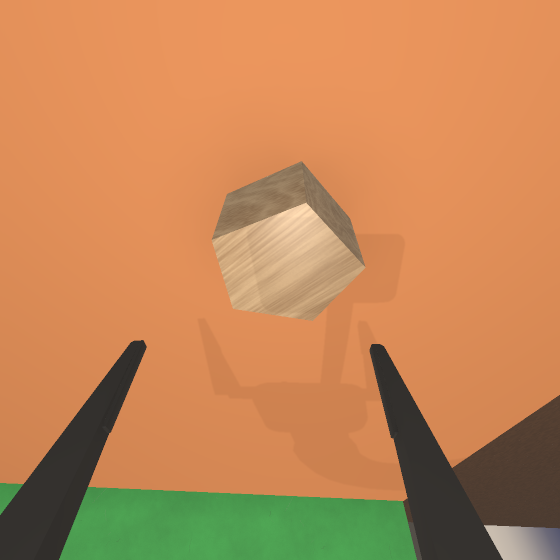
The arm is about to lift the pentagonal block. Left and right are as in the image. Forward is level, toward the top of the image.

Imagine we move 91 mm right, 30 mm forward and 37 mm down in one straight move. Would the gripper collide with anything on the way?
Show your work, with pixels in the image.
Path of the gripper's tip: (257, 345) to (467, 236)
Height above the table: 49 mm to 12 mm
After 40 mm, a finger hits the pentagonal block at (230, 299).
Answer: Yes
